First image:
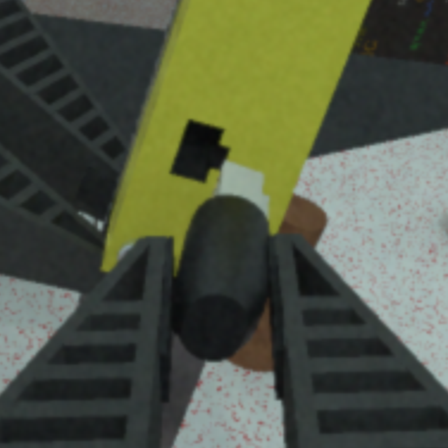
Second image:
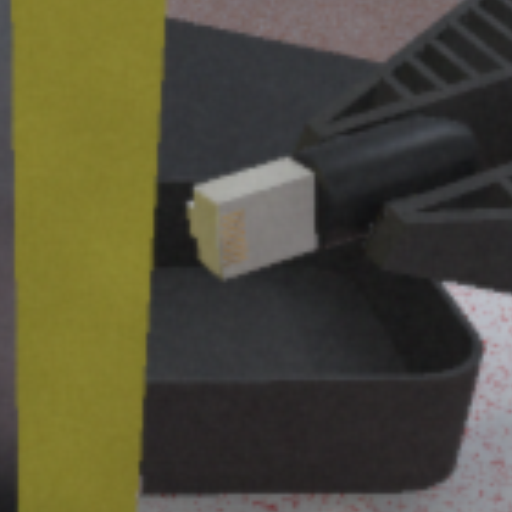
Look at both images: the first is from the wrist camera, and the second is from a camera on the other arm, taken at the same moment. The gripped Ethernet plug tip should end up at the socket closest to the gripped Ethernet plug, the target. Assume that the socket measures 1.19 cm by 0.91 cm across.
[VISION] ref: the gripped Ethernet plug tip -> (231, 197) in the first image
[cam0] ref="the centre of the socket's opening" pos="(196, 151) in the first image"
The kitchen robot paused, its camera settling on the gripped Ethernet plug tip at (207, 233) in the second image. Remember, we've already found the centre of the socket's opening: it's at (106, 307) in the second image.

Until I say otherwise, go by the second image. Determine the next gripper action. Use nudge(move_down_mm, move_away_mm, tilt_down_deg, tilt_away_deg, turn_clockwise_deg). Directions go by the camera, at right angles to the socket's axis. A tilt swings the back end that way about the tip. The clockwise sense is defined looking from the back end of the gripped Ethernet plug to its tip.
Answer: nudge(6.2, -2.3, 4, 10, -2)
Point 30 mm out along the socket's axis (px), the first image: (190, 251)
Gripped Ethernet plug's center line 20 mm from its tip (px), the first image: (224, 252)
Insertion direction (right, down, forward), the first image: [-0.03, -0.37, 0.93]
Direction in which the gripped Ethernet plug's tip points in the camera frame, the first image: [0.02, -0.20, 0.98]
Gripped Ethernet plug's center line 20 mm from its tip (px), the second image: (334, 192)
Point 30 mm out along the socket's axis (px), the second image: (295, 258)
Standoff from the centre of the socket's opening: 1.86 cm
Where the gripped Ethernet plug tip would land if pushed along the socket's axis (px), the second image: (86, 262)
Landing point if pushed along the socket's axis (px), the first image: (231, 140)

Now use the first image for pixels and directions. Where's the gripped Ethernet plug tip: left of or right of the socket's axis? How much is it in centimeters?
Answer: 0.62 cm right
